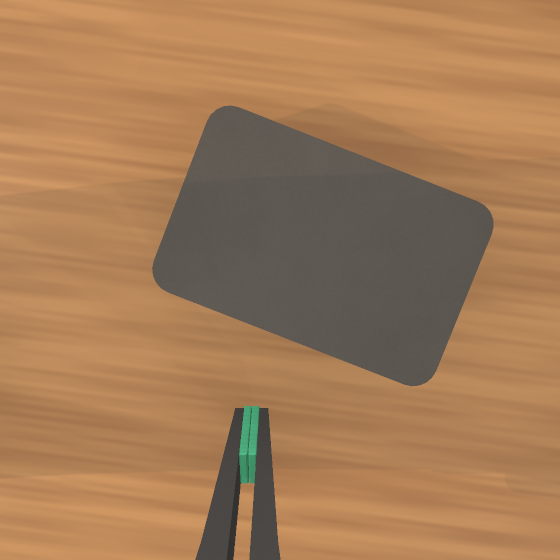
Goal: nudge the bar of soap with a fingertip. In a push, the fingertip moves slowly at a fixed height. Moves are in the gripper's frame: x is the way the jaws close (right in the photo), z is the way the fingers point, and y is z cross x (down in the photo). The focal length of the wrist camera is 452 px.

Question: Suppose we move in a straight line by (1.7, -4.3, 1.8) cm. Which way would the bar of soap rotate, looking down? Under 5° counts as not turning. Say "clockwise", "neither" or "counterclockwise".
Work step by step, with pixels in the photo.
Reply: The push goes from (252, 419) to (302, 283).
In the photo, it goes mostly up.
The center of mass is at (318, 248).
The push's line passes through the center of mass.
Pushing up, through the center of mass, slides it with almost no turn.
Answer: neither

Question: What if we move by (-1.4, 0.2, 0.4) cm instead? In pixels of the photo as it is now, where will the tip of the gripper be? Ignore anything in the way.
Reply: (213, 414)

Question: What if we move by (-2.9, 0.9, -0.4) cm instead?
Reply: (168, 447)
